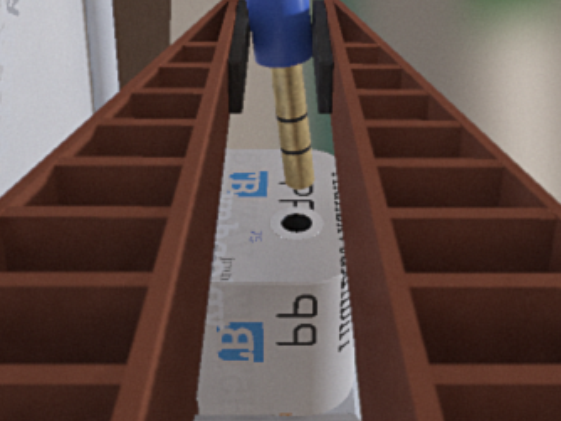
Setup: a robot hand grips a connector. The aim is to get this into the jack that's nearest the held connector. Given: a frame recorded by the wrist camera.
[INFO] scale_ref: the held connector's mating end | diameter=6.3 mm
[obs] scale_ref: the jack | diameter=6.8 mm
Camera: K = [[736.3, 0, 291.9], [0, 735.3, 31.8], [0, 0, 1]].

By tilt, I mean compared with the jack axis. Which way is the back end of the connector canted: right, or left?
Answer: It's canted left.

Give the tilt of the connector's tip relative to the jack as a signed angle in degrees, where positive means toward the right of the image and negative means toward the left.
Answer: +7°

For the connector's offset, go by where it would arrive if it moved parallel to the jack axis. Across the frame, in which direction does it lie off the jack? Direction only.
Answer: right

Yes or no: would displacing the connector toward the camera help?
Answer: Yes
